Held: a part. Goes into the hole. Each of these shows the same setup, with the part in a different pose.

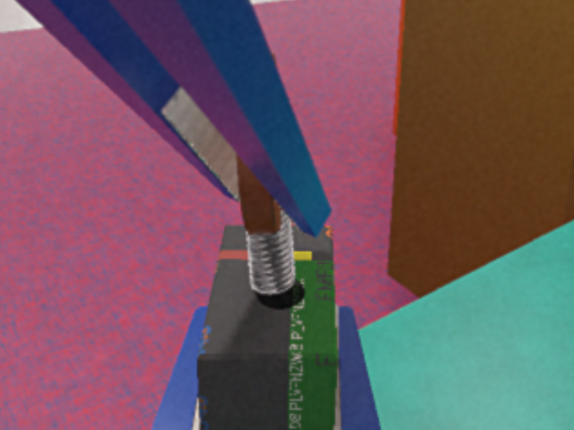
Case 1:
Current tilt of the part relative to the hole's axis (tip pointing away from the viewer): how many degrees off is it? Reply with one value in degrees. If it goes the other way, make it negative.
-3.1
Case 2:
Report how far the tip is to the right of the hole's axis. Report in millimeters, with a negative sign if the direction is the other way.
-1.4
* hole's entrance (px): (280, 292)
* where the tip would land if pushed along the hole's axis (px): (273, 284)

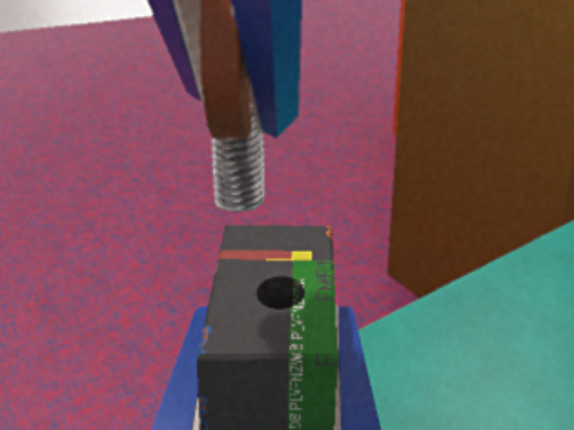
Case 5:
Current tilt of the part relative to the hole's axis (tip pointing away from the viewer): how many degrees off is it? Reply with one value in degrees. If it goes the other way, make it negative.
-1.0
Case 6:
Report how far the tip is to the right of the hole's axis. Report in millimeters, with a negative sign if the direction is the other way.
-6.7
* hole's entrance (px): (280, 292)
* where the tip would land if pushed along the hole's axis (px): (241, 303)

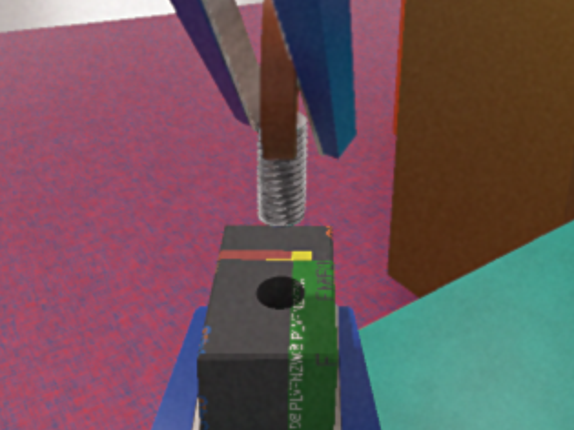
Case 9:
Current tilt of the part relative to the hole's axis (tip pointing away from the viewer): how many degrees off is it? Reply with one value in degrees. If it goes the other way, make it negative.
0.0
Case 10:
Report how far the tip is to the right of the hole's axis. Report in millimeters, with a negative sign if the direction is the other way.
0.0
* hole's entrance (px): (280, 292)
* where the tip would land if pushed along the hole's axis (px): (280, 292)

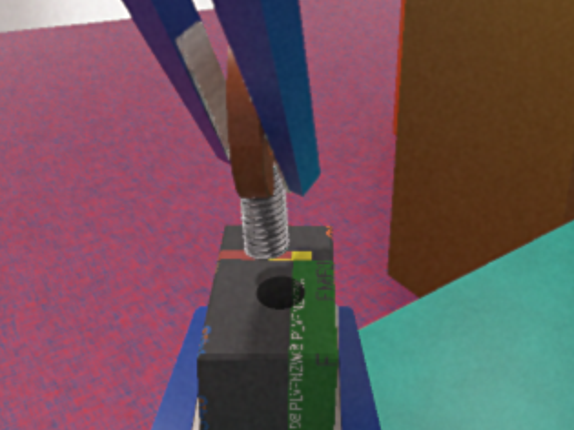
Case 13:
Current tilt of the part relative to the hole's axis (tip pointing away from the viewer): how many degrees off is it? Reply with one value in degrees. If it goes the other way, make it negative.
-2.2
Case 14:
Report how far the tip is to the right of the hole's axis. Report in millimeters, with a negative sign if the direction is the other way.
-2.5
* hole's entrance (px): (280, 292)
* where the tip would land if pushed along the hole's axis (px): (266, 274)

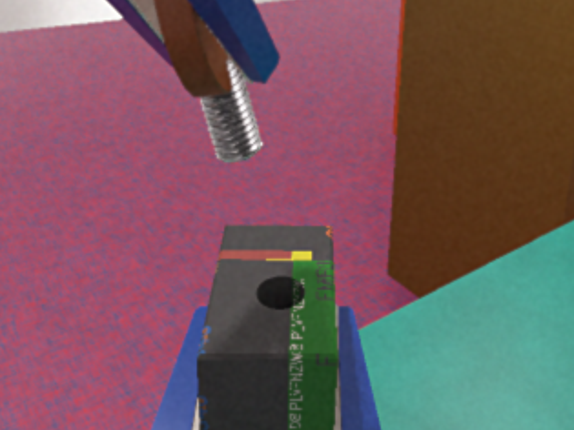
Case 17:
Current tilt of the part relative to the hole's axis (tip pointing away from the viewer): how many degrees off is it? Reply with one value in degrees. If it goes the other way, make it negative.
2.1
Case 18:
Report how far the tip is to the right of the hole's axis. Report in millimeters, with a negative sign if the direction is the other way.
-7.0
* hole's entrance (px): (280, 292)
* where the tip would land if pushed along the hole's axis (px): (241, 268)

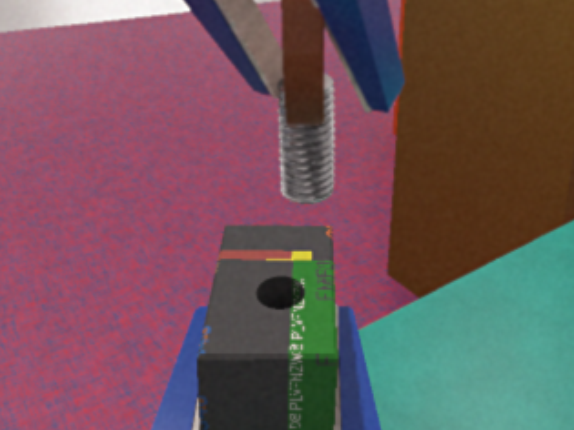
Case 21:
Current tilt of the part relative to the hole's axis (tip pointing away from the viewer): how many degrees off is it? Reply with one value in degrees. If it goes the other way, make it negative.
0.7
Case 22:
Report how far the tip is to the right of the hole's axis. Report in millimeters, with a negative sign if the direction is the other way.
4.0
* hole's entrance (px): (280, 292)
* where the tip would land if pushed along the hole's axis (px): (304, 332)

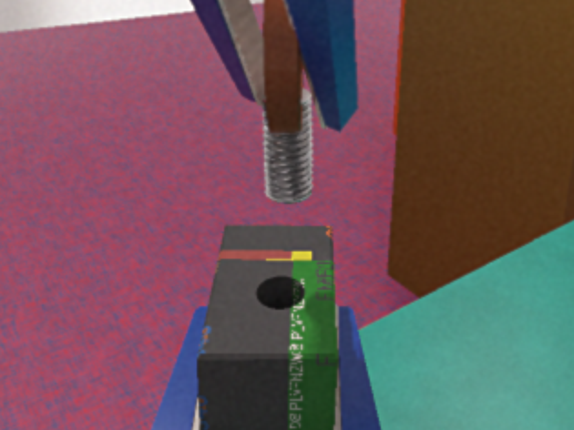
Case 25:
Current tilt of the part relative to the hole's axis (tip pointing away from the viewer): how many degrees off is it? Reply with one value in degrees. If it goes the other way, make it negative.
-1.2
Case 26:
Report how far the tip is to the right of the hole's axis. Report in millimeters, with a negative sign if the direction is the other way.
1.2
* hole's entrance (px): (280, 292)
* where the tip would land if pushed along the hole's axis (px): (287, 285)

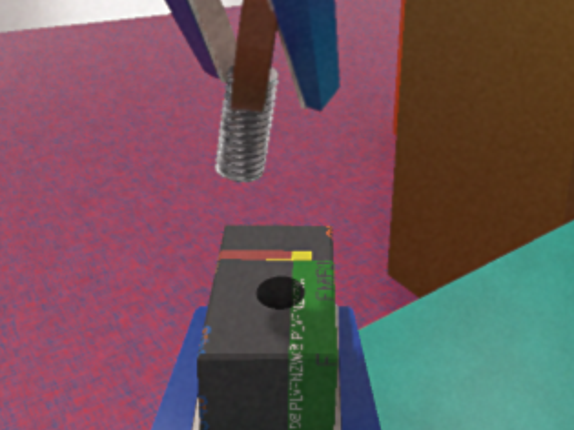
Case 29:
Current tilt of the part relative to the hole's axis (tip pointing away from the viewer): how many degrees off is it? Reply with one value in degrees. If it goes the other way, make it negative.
1.9
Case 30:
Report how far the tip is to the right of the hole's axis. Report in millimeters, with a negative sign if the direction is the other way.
-6.8
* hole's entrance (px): (280, 292)
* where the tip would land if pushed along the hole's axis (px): (241, 291)
